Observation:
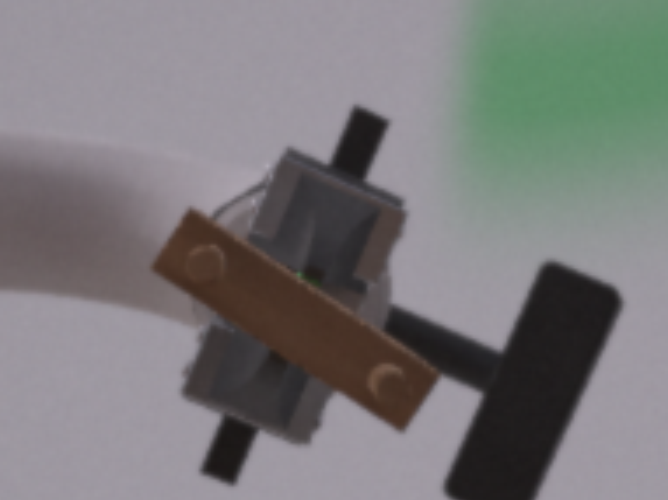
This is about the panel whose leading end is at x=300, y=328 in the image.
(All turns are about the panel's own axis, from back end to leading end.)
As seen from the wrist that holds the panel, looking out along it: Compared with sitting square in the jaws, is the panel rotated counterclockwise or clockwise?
counterclockwise
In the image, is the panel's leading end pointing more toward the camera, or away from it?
toward
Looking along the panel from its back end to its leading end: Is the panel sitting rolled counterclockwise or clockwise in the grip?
counterclockwise
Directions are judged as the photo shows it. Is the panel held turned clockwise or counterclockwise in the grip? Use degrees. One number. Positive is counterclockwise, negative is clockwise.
-10
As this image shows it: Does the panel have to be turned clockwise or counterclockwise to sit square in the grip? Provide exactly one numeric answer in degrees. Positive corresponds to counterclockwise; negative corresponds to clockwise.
10
